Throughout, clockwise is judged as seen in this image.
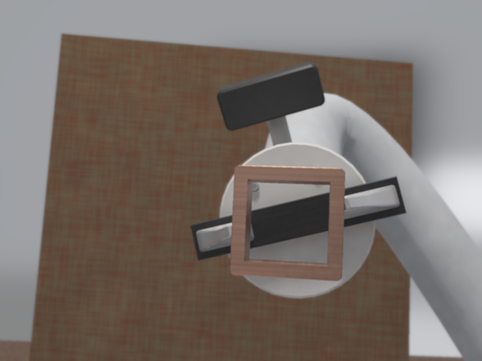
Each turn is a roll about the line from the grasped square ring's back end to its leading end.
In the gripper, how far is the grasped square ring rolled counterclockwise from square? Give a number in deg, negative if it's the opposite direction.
-16
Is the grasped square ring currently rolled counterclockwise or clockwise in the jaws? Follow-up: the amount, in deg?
16 degrees clockwise
